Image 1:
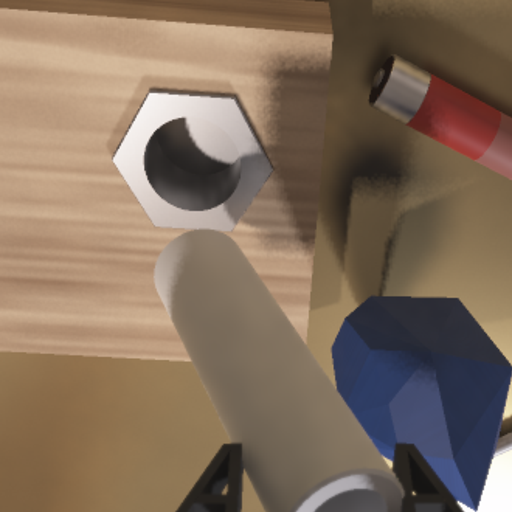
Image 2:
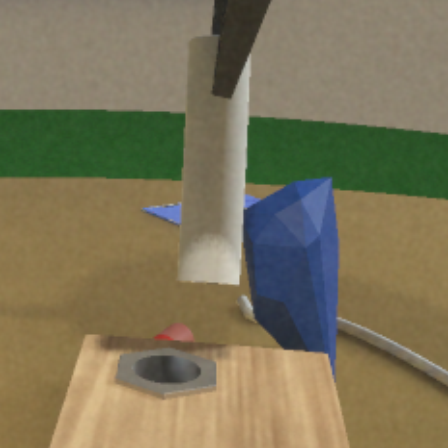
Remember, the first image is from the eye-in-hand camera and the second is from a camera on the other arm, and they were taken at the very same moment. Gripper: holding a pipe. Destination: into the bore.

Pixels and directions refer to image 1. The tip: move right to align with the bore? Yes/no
no
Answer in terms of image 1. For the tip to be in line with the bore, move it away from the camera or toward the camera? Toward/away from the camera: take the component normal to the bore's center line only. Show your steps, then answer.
Image 1: tip at (200, 272), bore at (192, 165)
Image 2: tip at (208, 282), bore at (166, 369)
Let g be the gap along the axis, d the offset away from image 1's camera, and s the offset to the right in image 1
s ≈ 6.7 mm
In image 1 it looks 22.3 mm out along the axis: 0.38 g + 0.92 d - 0.04 s = 22.3
In image 2 it looks 30.8 mm out along the axis: 0.91 g - 0.09 d + 0.4 s = 30.8
Solving: g = 32.0 mm, d = 11.3 mm
Final answer: toward
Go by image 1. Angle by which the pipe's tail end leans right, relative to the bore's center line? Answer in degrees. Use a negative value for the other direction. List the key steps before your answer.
Tip at (200, 272)
50 mm back along its center line: (272, 395)
If it were straight, that would be at (177, 402)
The difference has a component of 91.8 px right
At about 5.39 px/mm, that's 91.8 / 5.39 = 17.0 mm
Its tail end leans asin(17.0 / 50) = 20° that way, so its tip points left
Final answer: 20
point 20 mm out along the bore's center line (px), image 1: (184, 199)
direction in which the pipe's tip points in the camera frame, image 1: [-0.37, -0.59, 0.72]
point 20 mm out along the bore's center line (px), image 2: (170, 316)
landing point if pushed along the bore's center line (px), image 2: (201, 366)
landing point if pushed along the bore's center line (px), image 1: (210, 212)
